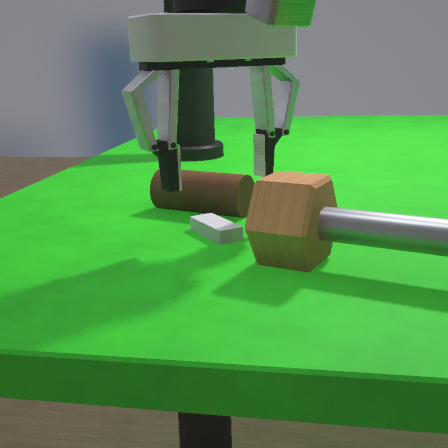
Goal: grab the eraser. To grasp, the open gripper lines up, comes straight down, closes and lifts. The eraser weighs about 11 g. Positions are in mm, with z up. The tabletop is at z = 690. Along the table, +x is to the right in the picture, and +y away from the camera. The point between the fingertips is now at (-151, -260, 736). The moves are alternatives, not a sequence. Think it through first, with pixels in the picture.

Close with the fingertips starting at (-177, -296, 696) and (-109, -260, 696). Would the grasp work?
Open fingertips: (187, 243) and (272, 228)
Their height above the table: 6 mm
Way in: clear.
The fingers overlap it by 6 mm from their tips.
Width at the pads: 21 mm
Once gripped, the pads press on it head-on.
Weight: about 11 g
Center of mass: (215, 228), 25 mm horizontally from the middle of where it's gripped
The pads can hold that.
Answer: Yes

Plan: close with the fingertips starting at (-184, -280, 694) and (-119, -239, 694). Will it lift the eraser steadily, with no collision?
Open fingertips: (180, 239) and (258, 223)
Their height above the table: 4 mm
Way in: clear.
The fingers overlap it by 7 mm from their tips.
Width at the pads: 21 mm
Once gripped, the pads press on it head-on.
Weight: about 11 g
Center of mass: (215, 228), 7 mm horizontally from the middle of where it's gripped
The pads can hold that.
Answer: Yes.
